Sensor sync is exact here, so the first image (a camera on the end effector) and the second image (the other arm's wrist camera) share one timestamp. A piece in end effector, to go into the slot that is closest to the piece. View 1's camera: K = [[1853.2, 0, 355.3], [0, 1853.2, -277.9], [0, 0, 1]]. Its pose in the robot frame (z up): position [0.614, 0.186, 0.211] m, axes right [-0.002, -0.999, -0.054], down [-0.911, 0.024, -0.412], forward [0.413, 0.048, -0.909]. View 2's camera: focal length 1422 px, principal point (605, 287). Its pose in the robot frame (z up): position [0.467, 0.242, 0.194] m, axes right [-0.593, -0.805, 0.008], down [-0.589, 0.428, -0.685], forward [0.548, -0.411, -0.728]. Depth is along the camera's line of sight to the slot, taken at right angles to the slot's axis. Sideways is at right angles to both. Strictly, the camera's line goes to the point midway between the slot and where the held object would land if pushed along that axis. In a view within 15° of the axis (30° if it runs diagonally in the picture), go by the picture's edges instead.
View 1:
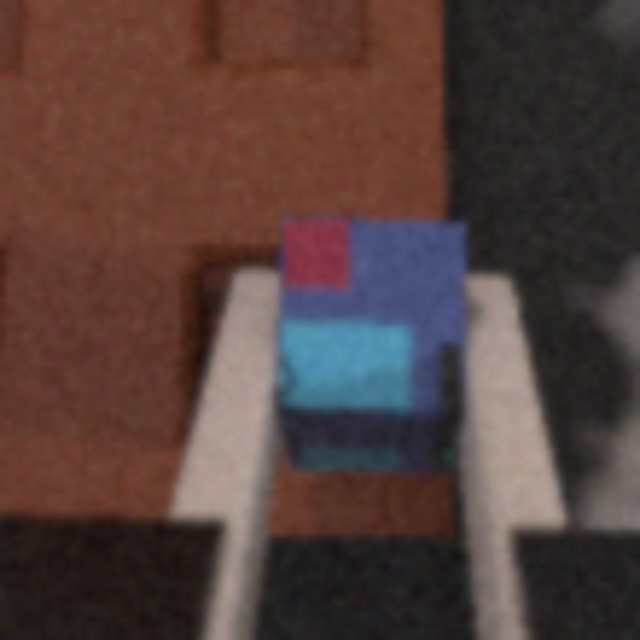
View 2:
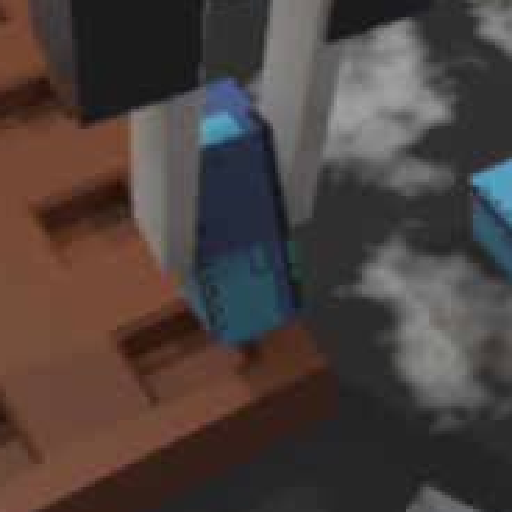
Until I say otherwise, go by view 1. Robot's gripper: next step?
Tilt the piece's tail end 3 deg left and 4 deg down in the image, pivoting on its tip. Move the piece 10.1 mm left and 5.1 mm up in the image. Then guide it straight in.
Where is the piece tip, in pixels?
(370, 390)
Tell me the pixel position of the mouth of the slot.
(274, 343)
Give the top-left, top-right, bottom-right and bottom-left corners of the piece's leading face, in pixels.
(297, 309), (447, 313), (447, 474), (291, 470)
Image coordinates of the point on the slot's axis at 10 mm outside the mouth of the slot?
(265, 332)
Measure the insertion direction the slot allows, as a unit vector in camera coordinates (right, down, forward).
[0.05, 0.41, 0.91]
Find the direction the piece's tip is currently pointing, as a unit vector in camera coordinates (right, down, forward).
[0.00, 0.48, 0.88]
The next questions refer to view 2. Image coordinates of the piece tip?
(245, 308)
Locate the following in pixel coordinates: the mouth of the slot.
(184, 343)
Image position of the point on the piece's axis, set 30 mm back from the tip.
(213, 162)
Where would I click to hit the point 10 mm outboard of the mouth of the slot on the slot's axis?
(171, 302)
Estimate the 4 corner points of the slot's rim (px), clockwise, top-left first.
(116, 334), (208, 291), (253, 351), (158, 398)
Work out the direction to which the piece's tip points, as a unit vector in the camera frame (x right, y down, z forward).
[-0.01, 0.74, 0.67]
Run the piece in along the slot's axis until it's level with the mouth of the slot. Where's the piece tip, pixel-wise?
(252, 335)
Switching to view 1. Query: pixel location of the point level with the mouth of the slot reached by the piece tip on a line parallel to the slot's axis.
(373, 395)
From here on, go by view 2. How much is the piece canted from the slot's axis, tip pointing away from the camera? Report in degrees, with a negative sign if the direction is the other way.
-5
